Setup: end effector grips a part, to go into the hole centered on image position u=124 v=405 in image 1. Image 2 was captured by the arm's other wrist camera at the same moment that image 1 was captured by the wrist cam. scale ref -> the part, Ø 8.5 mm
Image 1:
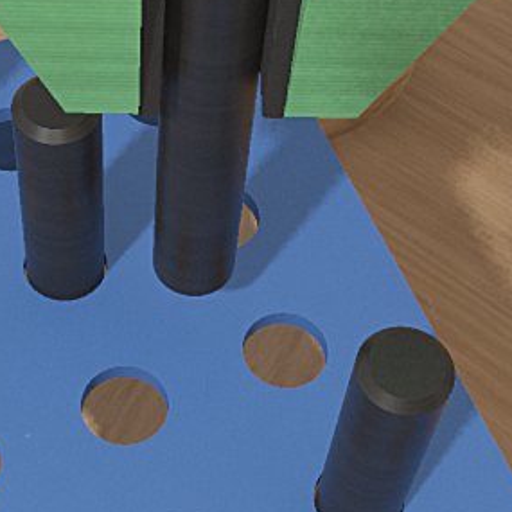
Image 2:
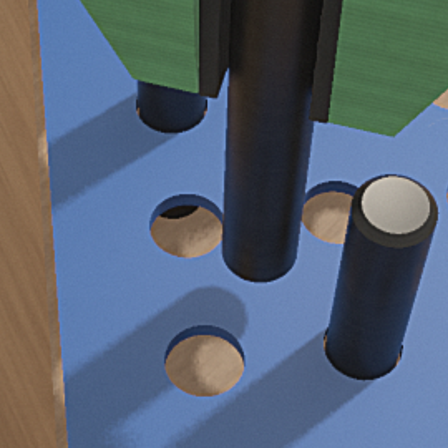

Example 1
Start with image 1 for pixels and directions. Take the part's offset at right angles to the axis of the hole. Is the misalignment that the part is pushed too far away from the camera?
Yes
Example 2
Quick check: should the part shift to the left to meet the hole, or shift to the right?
It should shift to the left.
